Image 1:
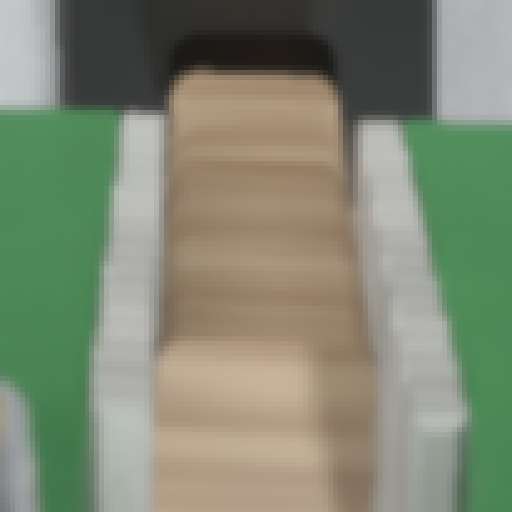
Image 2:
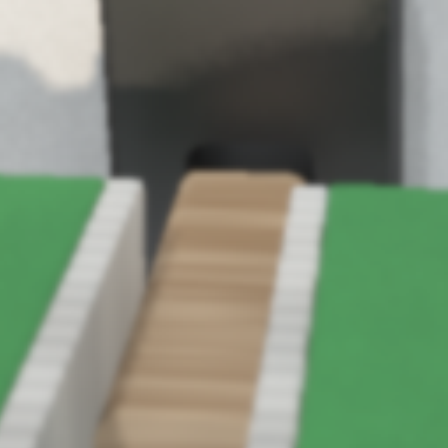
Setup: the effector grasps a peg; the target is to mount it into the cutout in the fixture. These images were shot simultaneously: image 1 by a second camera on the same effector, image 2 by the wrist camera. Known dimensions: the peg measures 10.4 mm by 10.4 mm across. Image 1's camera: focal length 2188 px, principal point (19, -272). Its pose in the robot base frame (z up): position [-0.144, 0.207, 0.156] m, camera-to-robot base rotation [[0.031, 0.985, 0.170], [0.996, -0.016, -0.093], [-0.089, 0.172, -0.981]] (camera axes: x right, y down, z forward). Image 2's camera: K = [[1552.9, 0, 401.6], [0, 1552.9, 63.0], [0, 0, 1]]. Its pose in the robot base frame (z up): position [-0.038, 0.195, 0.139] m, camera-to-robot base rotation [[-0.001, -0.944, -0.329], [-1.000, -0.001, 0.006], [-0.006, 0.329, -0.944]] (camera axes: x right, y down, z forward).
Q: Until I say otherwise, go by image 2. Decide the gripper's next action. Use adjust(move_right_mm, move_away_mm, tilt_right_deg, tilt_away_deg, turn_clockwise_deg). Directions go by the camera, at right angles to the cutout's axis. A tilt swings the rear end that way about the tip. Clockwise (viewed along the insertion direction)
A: adjust(0.0, 0.3, 0, 0, -2)
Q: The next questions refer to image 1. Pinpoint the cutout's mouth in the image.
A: (253, 114)
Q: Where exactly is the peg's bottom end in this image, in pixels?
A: (253, 153)
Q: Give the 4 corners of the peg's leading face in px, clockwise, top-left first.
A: (173, 72), (337, 78), (332, 233), (170, 227)
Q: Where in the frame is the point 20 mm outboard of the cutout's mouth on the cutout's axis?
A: (258, 234)
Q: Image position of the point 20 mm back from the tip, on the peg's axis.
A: (258, 288)
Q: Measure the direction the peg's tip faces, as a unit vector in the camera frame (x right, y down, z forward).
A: [0.09, -0.18, 0.98]
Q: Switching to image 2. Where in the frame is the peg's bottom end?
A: (244, 231)
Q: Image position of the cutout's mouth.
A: (250, 203)
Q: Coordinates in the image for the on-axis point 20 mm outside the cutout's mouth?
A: (224, 314)
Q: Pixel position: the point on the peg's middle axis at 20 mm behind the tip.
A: (216, 351)
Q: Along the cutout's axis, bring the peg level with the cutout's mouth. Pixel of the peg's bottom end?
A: (252, 200)
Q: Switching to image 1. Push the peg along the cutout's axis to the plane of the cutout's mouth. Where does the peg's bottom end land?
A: (251, 119)
